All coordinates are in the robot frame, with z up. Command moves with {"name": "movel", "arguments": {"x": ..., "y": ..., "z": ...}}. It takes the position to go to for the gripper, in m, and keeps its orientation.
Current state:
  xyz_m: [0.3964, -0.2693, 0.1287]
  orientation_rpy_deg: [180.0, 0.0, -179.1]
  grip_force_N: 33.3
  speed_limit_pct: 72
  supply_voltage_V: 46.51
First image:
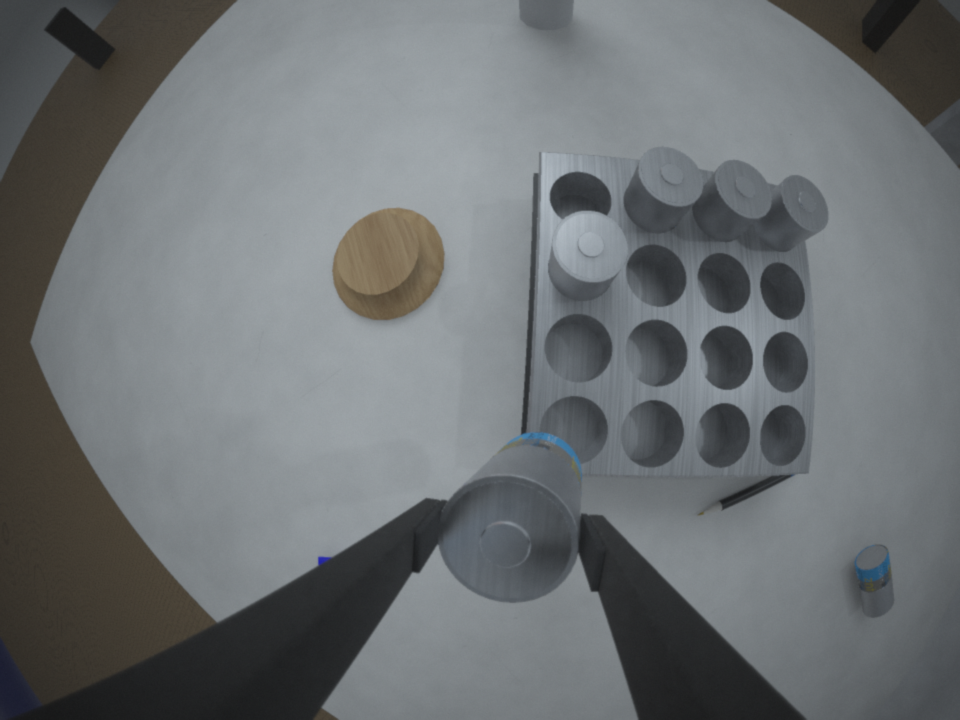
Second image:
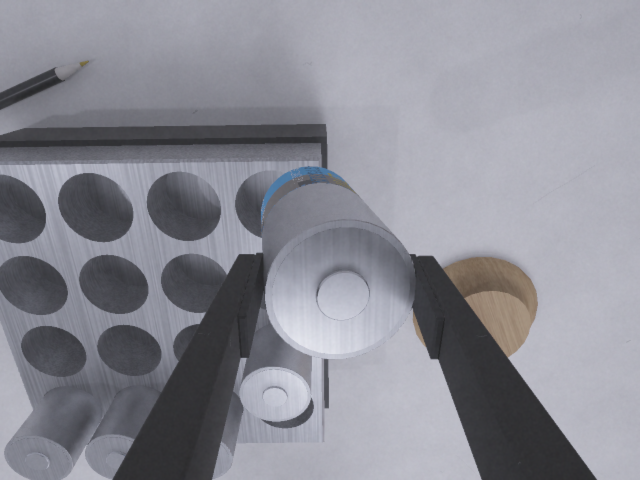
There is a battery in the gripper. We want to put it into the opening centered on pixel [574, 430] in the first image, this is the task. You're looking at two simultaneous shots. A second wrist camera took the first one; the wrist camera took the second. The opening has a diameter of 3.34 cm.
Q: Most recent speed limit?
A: 72%
